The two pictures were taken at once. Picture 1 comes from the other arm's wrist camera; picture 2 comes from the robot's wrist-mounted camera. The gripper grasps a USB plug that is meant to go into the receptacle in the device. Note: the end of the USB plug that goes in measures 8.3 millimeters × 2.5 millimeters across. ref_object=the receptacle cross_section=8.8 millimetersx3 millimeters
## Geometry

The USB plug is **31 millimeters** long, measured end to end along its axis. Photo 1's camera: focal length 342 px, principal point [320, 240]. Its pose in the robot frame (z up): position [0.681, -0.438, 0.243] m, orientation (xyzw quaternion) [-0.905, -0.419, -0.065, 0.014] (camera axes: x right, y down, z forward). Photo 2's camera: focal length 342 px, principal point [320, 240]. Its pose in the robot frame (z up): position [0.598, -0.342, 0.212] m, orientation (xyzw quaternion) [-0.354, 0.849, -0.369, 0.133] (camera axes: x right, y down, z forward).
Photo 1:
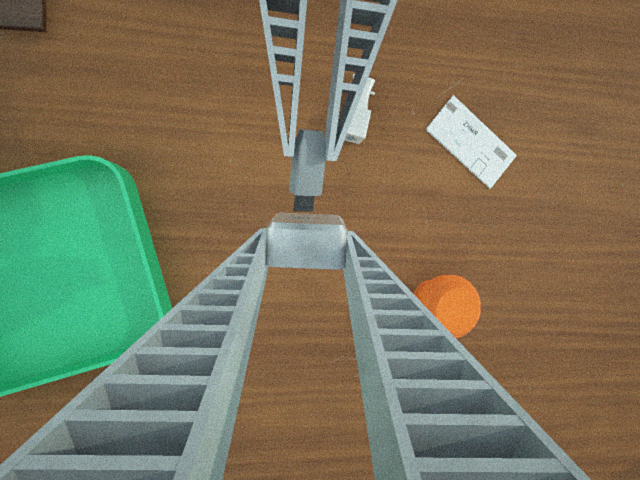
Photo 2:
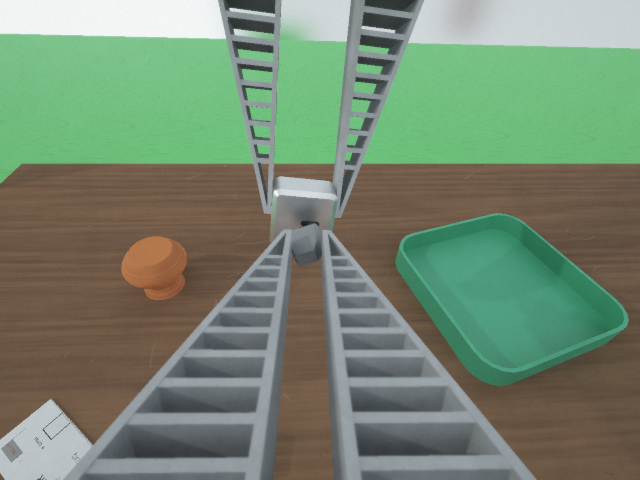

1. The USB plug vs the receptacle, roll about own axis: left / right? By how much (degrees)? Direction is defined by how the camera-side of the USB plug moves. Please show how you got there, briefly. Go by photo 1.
Across its tip, its midline runs from [293, 211] to [312, 210]
Matched to the receptacle, that would run from [293, 209] to [313, 212]
So it's rolled about 26° right
Answer: Right, 26°
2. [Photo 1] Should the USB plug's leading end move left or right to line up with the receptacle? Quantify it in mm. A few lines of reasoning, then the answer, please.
Tip at [303, 210], receptacle at [299, 217]
Gap along the axis ≈ 2.8 mm
Pushed straight in, it lands at [303, 217]
Its miss has a component of 3.9 px right
Scale that way ≈ 2.52 px/mm
Offset = 3.9 / 2.52 = 1.5 mm
Answer: Left, 1.5 mm
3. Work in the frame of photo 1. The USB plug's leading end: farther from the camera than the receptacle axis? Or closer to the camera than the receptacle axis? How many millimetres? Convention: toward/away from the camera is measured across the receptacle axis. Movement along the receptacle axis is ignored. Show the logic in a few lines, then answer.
Photo 1: tip at [303, 210], receptacle at [299, 217]
Photo 2: tip at [307, 227], receptacle at [310, 224]
Let g be the gap along the axis, d the offset away from photo 1's camera, and s the offset to the right in photo 1
s ≈ 1.5 mm
In photo 1 it looks 2.8 mm out along the axis: 0.99 g + 0.15 d = 2.8
In photo 2 it looks 1.4 mm out along the axis: 0.51 g + 0.85 d - 0.15 s = 1.4
Solving: g = 2.8 mm, d = 0.2 mm
Answer: Farther, 0.2 mm
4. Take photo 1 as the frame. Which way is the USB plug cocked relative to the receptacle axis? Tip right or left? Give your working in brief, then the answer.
Tip at [303, 210]
30 mm back along its center line: [311, 131]
If it were straight, that would be at [306, 131]
The difference has a component of 5.1 px right
At about 2.69 px/mm, that's 5.1 / 2.69 = 1.9 mm
Its tail end leans asin(1.9 / 30) = 4° that way, so its tip points left
Answer: Left
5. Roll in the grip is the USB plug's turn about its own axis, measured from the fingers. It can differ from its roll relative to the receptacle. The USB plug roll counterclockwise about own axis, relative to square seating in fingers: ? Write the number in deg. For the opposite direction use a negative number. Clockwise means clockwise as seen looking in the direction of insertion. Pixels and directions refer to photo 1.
+20
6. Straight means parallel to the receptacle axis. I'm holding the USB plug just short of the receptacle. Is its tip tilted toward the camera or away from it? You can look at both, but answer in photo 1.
Away from the camera.
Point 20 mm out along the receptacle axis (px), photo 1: [300, 166]
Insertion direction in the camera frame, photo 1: [-0.04, 0.98, 0.21]
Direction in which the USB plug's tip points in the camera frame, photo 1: [-0.11, 0.93, 0.34]
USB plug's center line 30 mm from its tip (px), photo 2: [306, 257]
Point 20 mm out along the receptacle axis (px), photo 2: [312, 248]
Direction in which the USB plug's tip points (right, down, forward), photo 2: [-0.03, -0.42, 0.91]
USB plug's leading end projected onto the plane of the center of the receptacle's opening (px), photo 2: [306, 224]
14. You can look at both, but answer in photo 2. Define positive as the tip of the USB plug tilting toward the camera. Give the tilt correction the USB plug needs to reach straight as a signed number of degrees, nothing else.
9
